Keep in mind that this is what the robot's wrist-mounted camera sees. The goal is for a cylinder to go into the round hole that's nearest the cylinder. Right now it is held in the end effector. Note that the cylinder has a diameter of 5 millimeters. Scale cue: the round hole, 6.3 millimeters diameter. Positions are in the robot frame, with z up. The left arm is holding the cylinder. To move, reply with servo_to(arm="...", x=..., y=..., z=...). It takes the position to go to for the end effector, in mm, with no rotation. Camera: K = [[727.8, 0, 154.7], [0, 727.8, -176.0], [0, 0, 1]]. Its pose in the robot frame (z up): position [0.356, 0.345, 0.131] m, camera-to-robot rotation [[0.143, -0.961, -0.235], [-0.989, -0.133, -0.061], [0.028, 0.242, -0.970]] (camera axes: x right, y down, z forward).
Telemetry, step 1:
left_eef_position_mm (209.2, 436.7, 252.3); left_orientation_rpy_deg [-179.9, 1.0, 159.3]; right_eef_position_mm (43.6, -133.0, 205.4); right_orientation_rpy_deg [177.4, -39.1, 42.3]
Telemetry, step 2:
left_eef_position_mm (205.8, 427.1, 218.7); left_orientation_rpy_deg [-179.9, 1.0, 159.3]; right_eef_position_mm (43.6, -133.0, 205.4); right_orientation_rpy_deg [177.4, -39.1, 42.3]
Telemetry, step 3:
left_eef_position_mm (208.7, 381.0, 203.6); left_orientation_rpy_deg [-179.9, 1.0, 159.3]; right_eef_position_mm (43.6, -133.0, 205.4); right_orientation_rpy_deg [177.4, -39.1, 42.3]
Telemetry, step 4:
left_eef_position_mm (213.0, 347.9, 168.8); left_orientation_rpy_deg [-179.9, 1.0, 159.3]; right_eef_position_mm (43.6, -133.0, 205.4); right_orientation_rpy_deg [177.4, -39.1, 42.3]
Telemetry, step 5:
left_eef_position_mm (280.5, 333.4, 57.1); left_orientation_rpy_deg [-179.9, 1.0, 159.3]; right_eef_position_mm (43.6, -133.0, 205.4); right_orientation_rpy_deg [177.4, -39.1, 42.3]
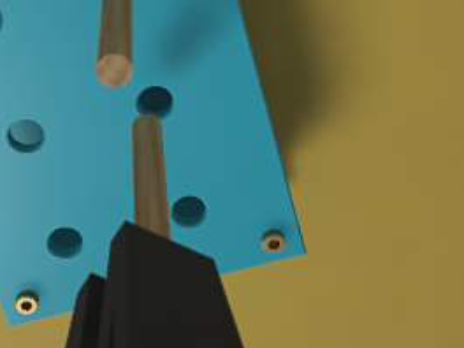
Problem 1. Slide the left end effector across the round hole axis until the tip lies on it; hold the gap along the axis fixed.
servo_to(arm="left", x=279.9, y=331.6, z=57.1)
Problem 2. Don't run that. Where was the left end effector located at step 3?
(208.7, 381.0, 203.6)
